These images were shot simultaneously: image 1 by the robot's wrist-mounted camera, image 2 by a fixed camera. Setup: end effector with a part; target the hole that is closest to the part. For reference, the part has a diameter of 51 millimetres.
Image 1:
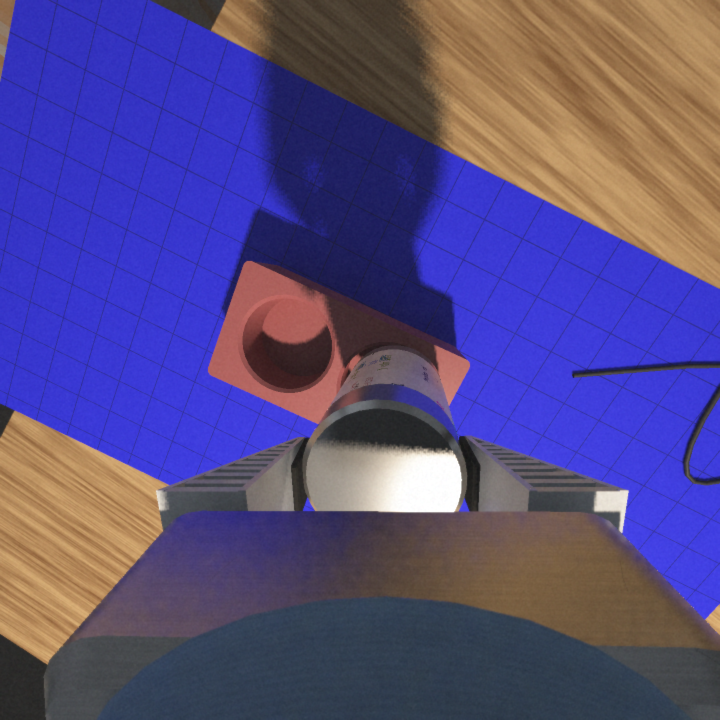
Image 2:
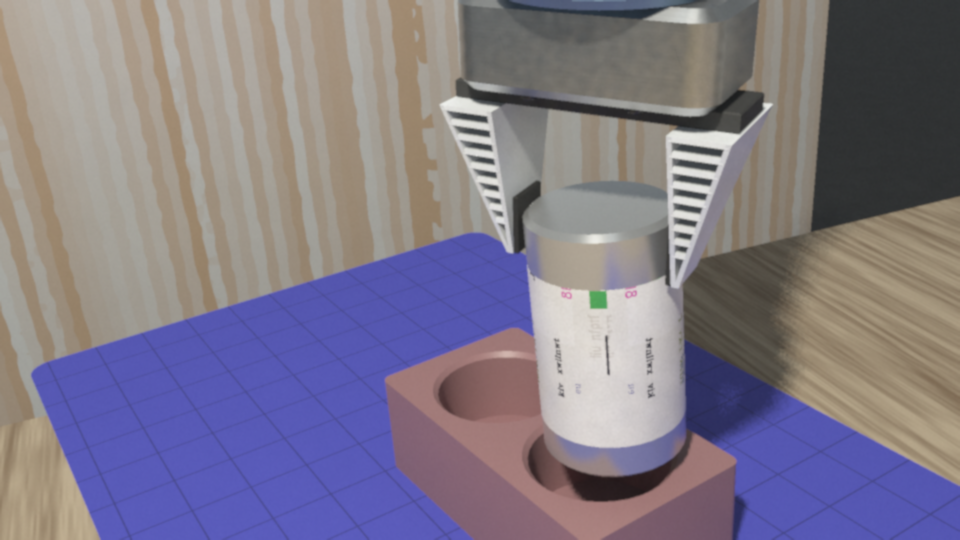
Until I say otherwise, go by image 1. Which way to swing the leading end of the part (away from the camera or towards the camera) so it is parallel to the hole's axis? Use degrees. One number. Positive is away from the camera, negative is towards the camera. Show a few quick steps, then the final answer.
Leading end at (394, 390)
50 mm back along its center line: (389, 427)
If it were straight, that would be at (393, 425)
The difference has a component of 2.7 px away from the camera
At about 2.29 px/mm, that's 2.7 / 2.29 = 1.2 mm
Its tail end leans asin(1.2 / 50) = 1° that way, so its leading end points towards the camera
Final answer: 1
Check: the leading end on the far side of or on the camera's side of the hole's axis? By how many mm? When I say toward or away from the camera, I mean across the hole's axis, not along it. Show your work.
Image 1: leading end at (394, 390), hole at (385, 390)
Image 2: leading end at (614, 436), hole at (598, 452)
Let g be the gap along the axis, d the offset away from image 1's camera, and s the offset to the right in image 1
s ≈ 5.0 mm
In image 1 it looks -0.9 mm out along the axis: 0.29 g + 0.96 d - 0.04 s = -0.9
In image 2 it looks 5.7 mm out along the axis: 0.81 g - 0.51 d - 0.29 s = 5.7
Solving: g = 7.0 mm, d = -2.9 mm
Final answer: 2.9 mm to the camera's side
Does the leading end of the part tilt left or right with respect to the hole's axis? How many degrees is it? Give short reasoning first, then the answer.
Leading end at (394, 390)
50 mm back along its center line: (389, 427)
If it were straight, that would be at (393, 425)
The difference has a component of 3.9 px left
At about 2.45 px/mm, that's 3.9 / 2.45 = 1.6 mm
Its tail end leans asin(1.6 / 50) = 2° that way, so its leading end points right
Final answer: 2° right
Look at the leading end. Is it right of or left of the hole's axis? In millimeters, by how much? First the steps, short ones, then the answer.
Leading end at (394, 390), hole at (385, 390)
Gap along the axis ≈ 7.0 mm
Pushed straight in, it lands at (394, 386)
Its miss has a component of 8.8 px right
Scale that way ≈ 1.77 px/mm
Offset = 8.8 / 1.77 = 5.0 mm
Final answer: 5.0 mm right
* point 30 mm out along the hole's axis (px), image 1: (383, 408)
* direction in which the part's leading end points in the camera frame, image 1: [0.12, -0.23, 0.96]
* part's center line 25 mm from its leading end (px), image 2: (610, 377)
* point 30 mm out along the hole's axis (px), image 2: (597, 382)
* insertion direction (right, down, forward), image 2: [0.07, 0.91, 0.42]
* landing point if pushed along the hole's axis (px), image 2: (614, 452)
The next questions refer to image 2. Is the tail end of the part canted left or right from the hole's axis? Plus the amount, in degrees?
2° left
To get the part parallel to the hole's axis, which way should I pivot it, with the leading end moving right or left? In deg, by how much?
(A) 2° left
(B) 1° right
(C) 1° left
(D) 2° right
A
